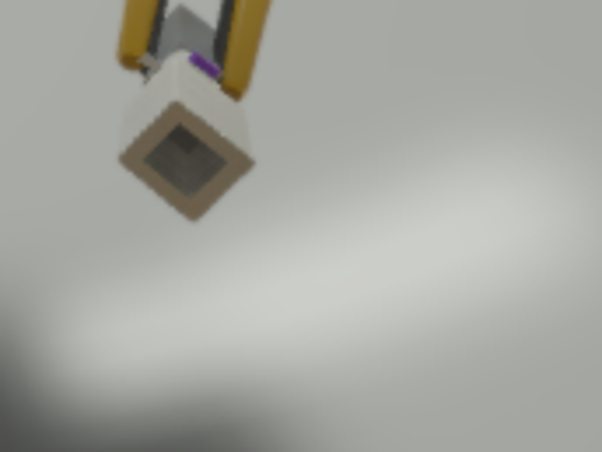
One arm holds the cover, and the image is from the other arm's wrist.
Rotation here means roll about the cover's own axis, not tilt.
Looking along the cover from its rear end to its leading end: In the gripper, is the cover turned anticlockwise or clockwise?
Anticlockwise
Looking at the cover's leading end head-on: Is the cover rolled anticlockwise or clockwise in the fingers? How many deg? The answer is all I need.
Clockwise, 23.2 deg
